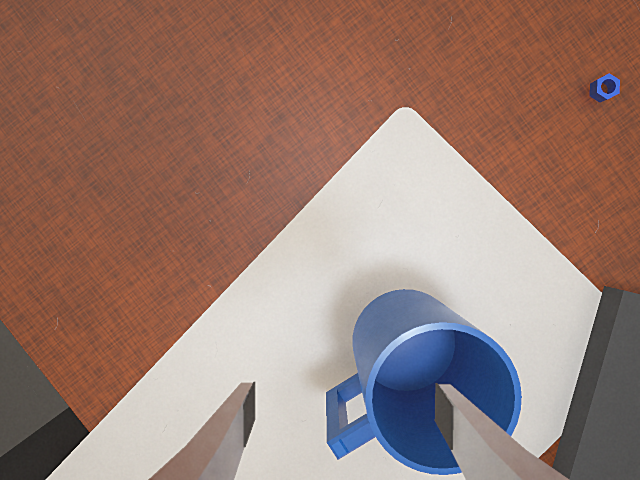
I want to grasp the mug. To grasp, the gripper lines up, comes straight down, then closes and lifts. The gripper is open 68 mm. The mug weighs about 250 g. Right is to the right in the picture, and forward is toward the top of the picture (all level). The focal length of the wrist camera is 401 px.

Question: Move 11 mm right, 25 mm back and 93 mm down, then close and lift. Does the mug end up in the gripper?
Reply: Yes
